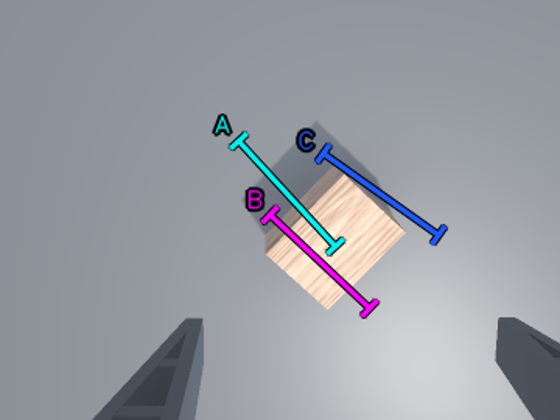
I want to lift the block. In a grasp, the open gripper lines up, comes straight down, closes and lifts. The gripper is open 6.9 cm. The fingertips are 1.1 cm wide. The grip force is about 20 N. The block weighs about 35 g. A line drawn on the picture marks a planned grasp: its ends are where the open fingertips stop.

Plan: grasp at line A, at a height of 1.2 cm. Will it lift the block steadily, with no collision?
No.
